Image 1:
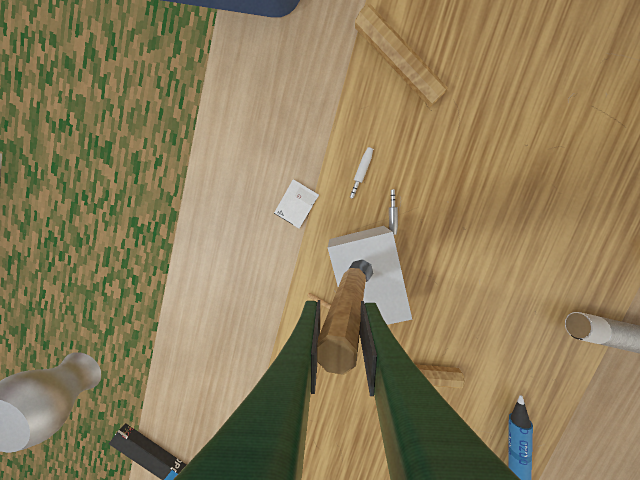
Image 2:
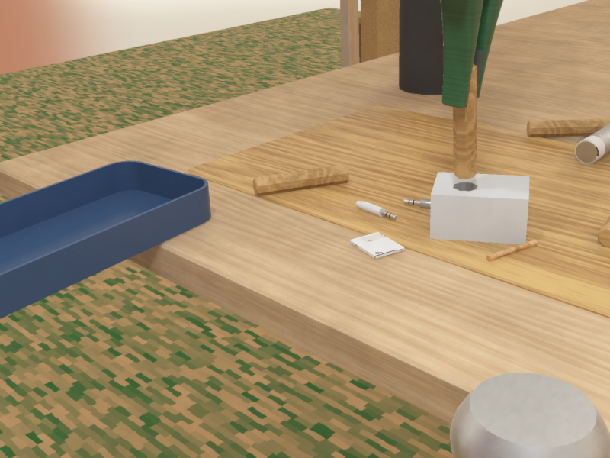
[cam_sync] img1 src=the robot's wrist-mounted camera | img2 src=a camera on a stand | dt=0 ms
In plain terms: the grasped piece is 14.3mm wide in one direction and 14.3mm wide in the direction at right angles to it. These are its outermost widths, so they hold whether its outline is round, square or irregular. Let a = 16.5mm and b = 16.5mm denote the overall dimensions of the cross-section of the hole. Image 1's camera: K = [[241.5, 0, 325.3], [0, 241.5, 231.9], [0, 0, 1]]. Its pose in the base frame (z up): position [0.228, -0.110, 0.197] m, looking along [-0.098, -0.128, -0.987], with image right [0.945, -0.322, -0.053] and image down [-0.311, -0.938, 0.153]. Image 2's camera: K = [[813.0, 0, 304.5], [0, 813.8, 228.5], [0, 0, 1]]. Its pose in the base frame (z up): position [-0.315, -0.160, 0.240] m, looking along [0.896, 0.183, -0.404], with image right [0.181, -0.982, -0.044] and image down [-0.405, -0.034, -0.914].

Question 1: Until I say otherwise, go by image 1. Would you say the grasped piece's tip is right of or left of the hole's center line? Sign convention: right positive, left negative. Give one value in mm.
-5.2
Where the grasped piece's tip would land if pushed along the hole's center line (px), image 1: x=353, y=273
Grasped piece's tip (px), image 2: x=465, y=174
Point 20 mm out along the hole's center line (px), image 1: x=363, y=281
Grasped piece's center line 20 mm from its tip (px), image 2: x=465, y=148
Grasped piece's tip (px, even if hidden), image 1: x=354, y=278
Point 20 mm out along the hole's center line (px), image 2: x=466, y=159
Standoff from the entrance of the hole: 10.7 mm
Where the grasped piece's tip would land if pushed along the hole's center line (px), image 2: x=464, y=189
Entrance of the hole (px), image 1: x=360, y=271
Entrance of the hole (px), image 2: x=465, y=186
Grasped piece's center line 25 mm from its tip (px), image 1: x=350, y=293
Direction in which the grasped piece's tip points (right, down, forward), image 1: [0.20, -0.16, 0.97]
